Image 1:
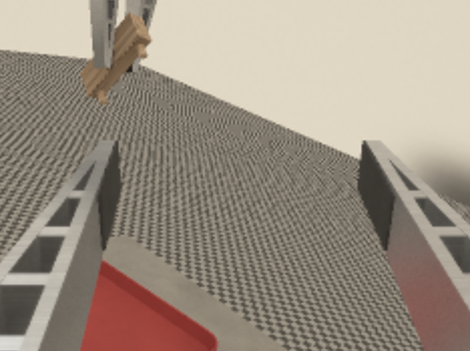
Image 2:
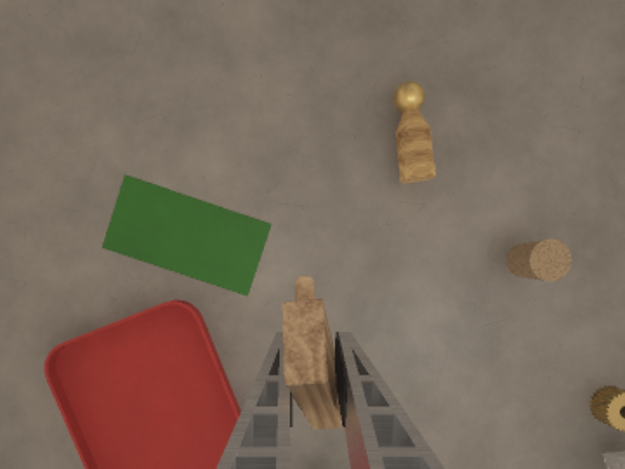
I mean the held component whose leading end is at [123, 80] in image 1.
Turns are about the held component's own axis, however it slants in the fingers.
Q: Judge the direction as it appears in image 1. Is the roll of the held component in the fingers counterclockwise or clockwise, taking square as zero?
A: Clockwise

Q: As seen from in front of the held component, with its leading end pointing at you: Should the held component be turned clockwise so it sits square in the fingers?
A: No

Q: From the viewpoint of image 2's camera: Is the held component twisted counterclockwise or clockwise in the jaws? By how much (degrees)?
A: 10° counterclockwise

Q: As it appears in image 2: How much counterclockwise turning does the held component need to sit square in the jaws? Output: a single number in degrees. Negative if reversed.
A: -10
